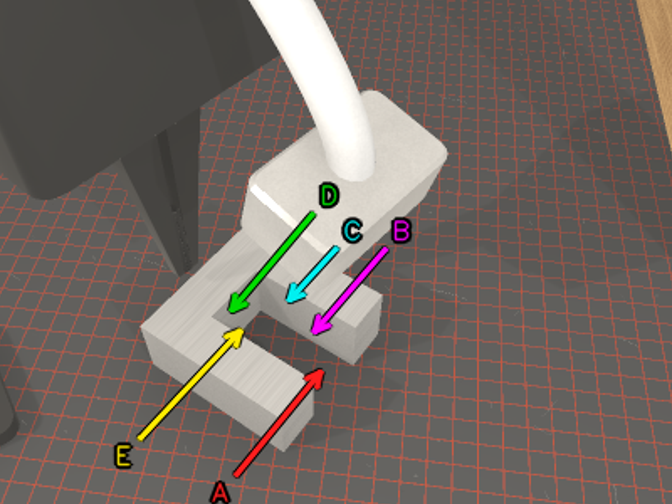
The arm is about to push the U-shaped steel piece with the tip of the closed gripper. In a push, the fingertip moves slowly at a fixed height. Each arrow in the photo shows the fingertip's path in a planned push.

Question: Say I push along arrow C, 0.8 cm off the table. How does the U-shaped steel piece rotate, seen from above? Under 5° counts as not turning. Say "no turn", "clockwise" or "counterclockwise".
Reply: no turn
